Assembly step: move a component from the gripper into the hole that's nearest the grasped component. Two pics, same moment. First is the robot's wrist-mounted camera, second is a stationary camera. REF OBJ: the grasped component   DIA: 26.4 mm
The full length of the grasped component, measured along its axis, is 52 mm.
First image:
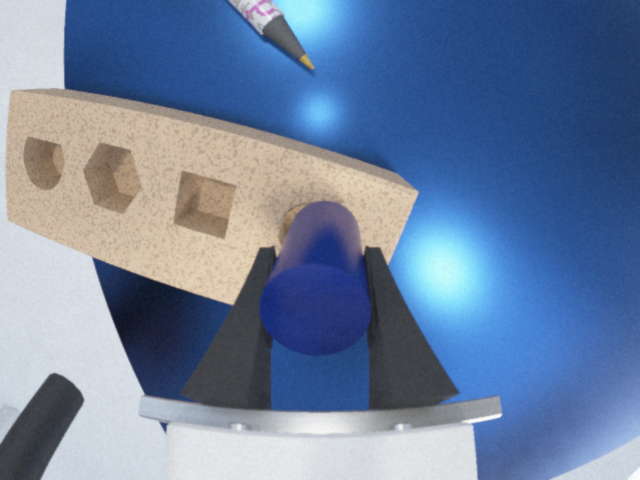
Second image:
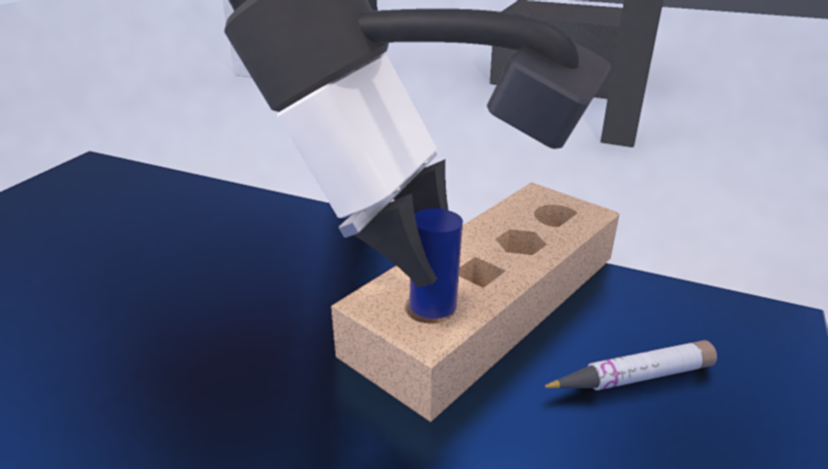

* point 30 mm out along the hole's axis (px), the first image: x=309, y=272
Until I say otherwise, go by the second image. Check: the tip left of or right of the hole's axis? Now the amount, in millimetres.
right, 2 mm
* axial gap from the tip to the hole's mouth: 7 mm
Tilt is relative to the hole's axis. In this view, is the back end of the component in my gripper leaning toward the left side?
No
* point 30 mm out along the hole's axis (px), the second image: x=430, y=263
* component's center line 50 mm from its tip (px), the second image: x=437, y=224
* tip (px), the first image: x=324, y=234
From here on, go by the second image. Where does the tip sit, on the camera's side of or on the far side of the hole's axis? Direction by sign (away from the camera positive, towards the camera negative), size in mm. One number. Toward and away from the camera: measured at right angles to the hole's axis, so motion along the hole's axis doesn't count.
-6
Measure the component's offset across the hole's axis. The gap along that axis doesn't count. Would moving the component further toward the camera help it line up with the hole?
No
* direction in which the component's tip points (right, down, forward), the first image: [0.06, -0.37, 0.93]
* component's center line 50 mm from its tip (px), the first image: x=315, y=308
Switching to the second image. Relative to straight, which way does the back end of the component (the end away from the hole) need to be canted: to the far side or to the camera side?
Camera side
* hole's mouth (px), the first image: x=311, y=237
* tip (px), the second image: x=433, y=304
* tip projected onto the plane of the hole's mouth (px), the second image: x=432, y=314
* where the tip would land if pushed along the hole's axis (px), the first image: x=324, y=228
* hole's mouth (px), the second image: x=430, y=307
